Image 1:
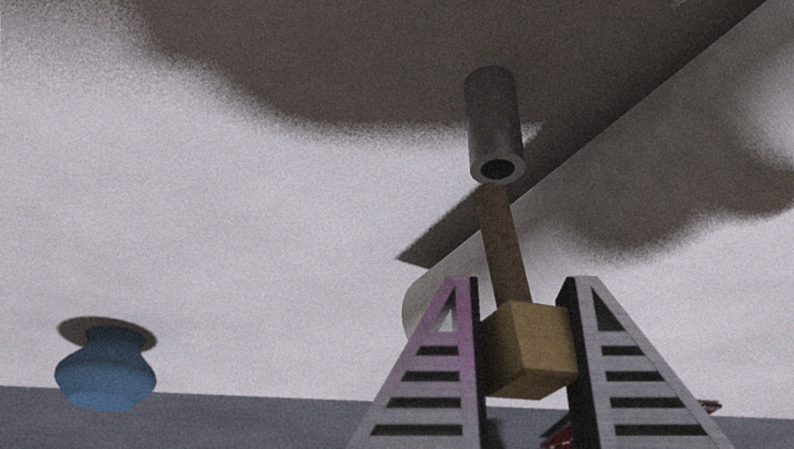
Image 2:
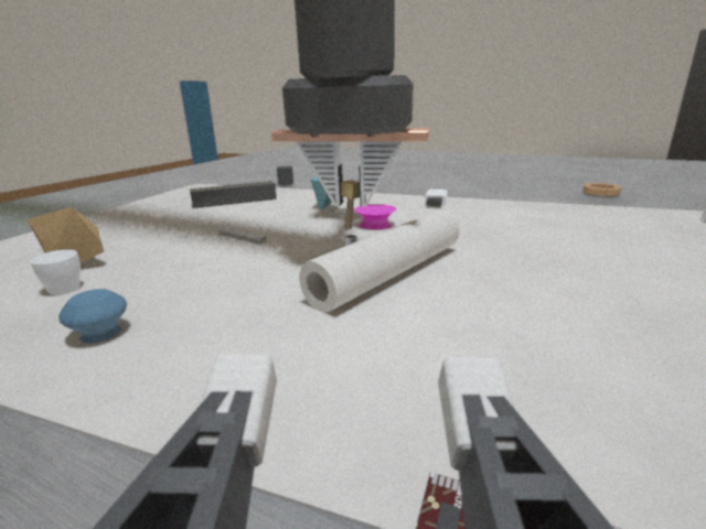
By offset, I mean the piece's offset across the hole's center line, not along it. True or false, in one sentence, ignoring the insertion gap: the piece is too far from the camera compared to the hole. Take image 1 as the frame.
False, it is not too far from the camera.
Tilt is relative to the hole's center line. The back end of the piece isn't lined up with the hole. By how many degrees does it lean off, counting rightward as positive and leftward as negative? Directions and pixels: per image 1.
+6°
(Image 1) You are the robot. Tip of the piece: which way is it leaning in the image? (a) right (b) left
b
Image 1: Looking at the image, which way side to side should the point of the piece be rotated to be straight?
Right
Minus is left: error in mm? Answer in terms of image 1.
-2 mm
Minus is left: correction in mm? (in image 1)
2 mm
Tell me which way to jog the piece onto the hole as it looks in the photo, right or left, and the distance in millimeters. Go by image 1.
Right, 2 millimeters
